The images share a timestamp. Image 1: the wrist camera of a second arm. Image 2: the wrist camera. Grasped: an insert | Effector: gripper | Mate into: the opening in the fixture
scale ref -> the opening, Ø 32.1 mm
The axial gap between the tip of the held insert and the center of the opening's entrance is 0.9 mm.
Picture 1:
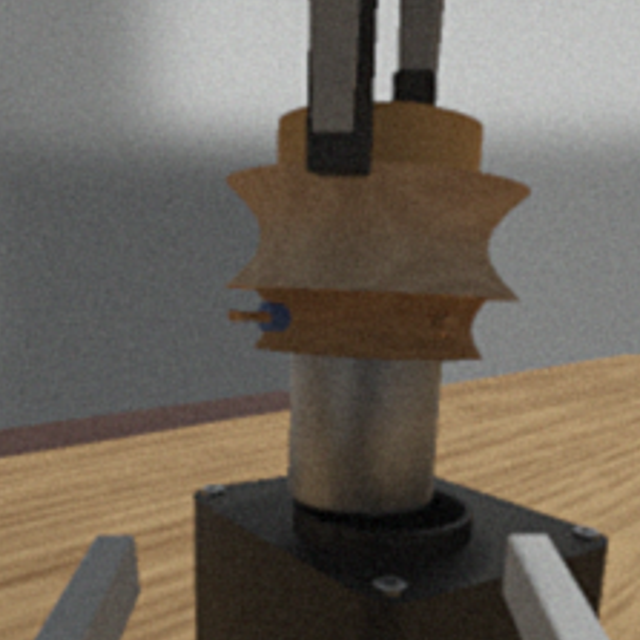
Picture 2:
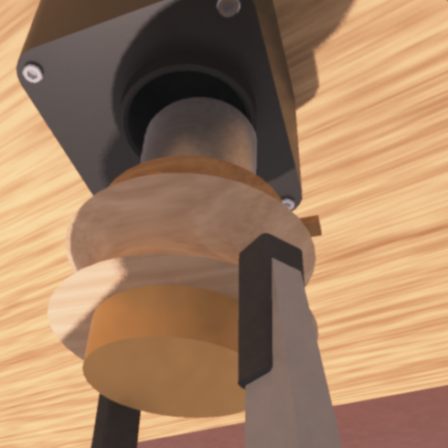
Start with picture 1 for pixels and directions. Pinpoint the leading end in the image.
(359, 495)
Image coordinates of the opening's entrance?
(382, 504)
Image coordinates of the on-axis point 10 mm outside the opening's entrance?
(385, 457)
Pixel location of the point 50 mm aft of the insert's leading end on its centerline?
(373, 246)
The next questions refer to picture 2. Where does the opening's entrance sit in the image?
(186, 127)
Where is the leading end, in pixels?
(200, 142)
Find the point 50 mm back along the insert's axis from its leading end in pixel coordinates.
(184, 295)
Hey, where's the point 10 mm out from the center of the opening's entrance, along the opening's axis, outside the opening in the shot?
(184, 153)
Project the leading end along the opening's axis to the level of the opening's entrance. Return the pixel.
(200, 140)
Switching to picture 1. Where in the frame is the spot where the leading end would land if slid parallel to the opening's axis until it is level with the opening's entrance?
(358, 499)
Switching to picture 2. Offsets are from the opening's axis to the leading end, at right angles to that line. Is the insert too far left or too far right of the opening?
right
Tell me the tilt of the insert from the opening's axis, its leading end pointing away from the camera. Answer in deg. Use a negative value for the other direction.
-3
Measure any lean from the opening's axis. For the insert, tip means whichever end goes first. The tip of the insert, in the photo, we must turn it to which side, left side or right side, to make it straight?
left
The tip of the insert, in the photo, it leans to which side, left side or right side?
right
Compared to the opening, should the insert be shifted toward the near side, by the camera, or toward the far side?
Toward the near side, 3.7 mm.
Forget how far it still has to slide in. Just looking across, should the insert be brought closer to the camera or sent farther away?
closer
